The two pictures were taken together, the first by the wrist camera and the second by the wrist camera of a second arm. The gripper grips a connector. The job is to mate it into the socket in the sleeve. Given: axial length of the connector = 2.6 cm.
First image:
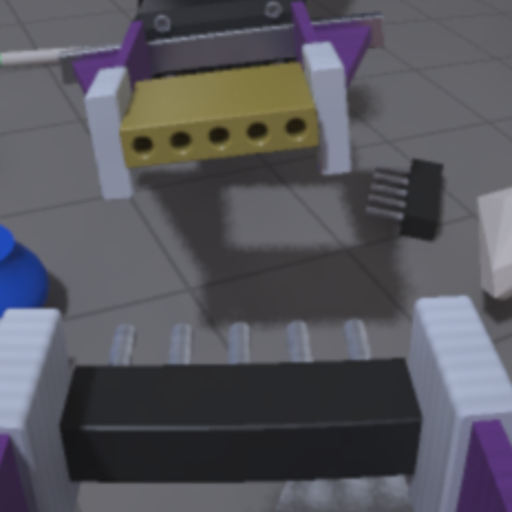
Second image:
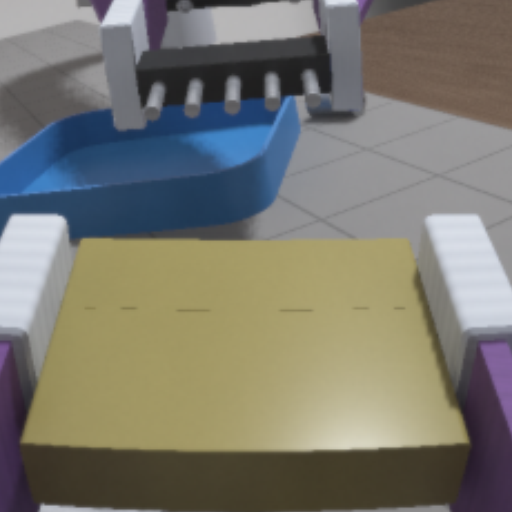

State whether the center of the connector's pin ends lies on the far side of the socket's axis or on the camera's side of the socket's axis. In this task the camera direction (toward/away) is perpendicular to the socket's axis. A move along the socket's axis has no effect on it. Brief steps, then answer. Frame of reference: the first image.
The first image: leading end at [239, 331], socket at [219, 138]
The second image: leading end at [232, 107], socket at [244, 268]
Let g be the gap along the axis, d the offset away from the first image's camera, and s the offset to the right in the first image
s ≈ 3.2 mm
In the first image it looks 26.9 mm out along the axis: 0.34 g + 0.94 d - 0.03 s = 26.9
In the second image it looks 31.5 mm out along the axis: 0.57 g - 0.81 d - 0.09 s = 31.5
Solving: g = 63.8 mm, d = 5.6 mm
So: far side
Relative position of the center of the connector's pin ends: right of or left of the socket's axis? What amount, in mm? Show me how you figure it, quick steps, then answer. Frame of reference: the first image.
Leading end at [239, 331], socket at [219, 138]
Gap along the axis ≈ 63.4 mm
Pushed straight in, it lands at [234, 163]
Its miss has a component of 15.3 px right
Scale that way ≈ 4.82 px/mm
Offset = 15.3 / 4.82 = 3.2 mm
So: 3.2 mm right
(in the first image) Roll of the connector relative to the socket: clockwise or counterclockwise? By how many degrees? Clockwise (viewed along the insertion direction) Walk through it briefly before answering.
Across its leading end, its midline runs from [115, 333] to [364, 327]
Matched to the socket, that would run from [117, 343] to [364, 318]
So it's rolled about 5° clockwise
So: 5° clockwise
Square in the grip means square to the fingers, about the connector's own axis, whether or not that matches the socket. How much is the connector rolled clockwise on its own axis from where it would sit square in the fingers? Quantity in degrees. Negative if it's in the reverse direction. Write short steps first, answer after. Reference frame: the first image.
Across its leading end, its midline runs from [115, 333] to [364, 327]
Square in the fingers, that would run from [115, 333] to [364, 327]
So it's rolled about 0°
So: 0
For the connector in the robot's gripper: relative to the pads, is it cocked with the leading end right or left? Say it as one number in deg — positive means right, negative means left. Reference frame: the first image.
1
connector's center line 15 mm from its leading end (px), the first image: [240, 398]
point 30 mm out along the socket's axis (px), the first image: [218, 197]
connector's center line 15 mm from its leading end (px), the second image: [233, 79]
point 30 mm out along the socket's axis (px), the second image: [244, 158]
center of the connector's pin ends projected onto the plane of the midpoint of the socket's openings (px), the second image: [225, 305]
